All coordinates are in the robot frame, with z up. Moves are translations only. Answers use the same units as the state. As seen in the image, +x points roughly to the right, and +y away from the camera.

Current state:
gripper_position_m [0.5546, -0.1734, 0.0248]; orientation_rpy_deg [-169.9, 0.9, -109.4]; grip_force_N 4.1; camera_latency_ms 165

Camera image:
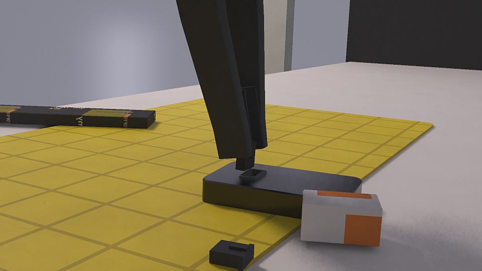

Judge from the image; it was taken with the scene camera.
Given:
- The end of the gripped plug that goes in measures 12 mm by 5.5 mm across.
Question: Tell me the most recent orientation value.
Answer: [-169.9, 0.9, -109.4]
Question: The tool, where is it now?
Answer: [0.5546, -0.1734, 0.0248]
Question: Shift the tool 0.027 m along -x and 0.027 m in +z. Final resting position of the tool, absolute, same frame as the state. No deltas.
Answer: [0.5276, -0.1734, 0.0518]
